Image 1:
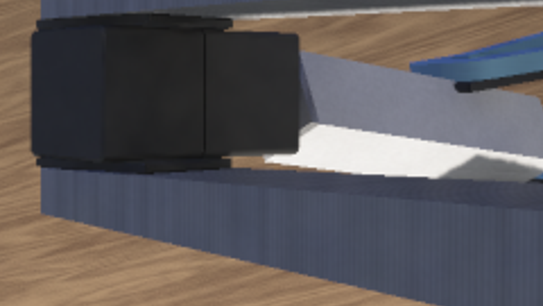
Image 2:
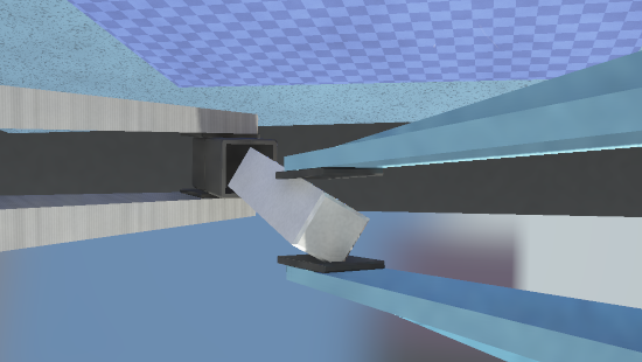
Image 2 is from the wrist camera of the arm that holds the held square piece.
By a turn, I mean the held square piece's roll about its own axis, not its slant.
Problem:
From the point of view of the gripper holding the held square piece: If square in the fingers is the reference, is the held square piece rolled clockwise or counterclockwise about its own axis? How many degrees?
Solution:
clockwise, 29°
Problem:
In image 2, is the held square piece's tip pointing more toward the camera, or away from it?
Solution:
away
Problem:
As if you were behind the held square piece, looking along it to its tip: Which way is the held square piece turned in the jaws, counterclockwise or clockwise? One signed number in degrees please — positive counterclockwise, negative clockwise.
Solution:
-29
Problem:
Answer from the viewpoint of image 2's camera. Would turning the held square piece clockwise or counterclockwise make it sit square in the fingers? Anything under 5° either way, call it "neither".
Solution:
counterclockwise
